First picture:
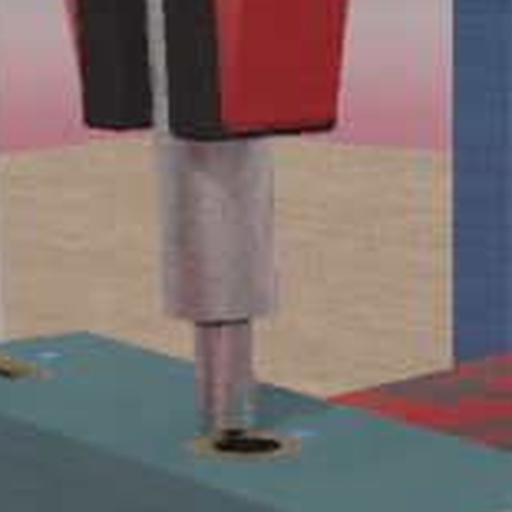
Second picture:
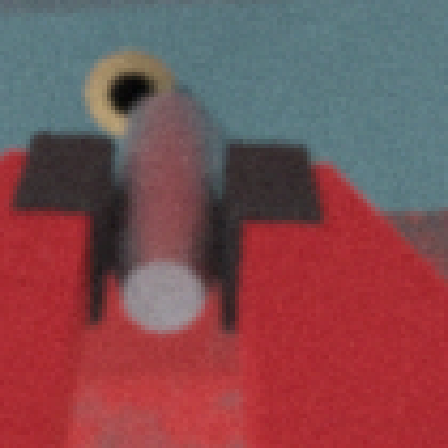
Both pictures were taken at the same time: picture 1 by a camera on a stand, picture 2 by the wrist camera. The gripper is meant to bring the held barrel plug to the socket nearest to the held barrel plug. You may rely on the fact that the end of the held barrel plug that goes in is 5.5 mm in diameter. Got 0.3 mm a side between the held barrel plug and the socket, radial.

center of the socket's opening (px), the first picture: (247, 446)
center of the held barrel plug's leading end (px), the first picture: (227, 433)
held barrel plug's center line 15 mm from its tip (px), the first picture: (219, 268)
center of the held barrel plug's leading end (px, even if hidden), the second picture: (172, 101)
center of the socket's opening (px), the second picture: (132, 95)
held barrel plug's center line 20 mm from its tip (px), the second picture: (169, 170)
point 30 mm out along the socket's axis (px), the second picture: (104, 208)
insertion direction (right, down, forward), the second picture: [0.07, -0.43, 0.90]
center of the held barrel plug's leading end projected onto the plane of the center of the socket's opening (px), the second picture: (172, 100)
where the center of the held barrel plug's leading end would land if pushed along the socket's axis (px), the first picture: (227, 435)

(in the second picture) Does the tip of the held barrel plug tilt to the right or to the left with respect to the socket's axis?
left

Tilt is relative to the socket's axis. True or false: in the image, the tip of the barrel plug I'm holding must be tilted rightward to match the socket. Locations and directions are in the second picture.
True

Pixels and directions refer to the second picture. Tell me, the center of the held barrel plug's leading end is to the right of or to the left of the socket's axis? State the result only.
right

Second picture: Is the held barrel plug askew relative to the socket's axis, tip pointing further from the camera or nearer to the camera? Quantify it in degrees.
1° further
